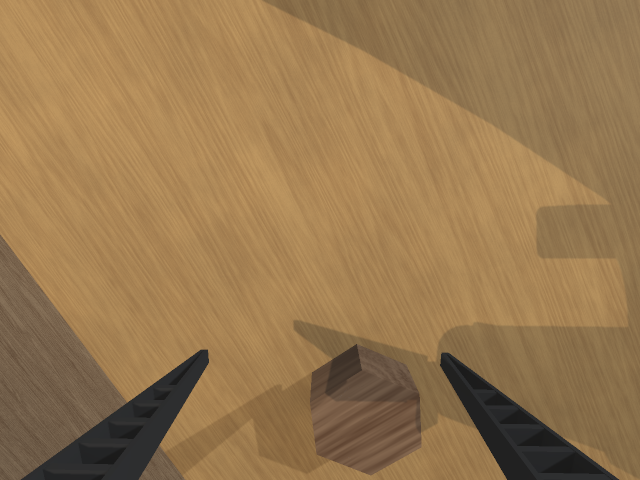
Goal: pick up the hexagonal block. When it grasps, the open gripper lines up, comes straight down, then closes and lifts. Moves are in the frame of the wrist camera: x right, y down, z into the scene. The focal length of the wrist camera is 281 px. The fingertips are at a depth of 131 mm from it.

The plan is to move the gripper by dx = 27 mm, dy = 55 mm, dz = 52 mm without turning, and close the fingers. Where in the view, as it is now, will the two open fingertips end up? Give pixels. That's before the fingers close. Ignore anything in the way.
(280, 407) and (447, 409)

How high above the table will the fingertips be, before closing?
15 mm

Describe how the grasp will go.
It's held firmly, and lifts cleanly.

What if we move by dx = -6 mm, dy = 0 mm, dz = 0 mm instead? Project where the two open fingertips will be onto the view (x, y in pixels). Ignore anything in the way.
(194, 356) and (426, 359)

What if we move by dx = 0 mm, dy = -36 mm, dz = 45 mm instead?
(236, 268) and (409, 270)

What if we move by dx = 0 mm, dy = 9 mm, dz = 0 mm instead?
(208, 375) and (440, 378)

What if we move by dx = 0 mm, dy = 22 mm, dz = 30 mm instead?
(229, 372) and (417, 375)
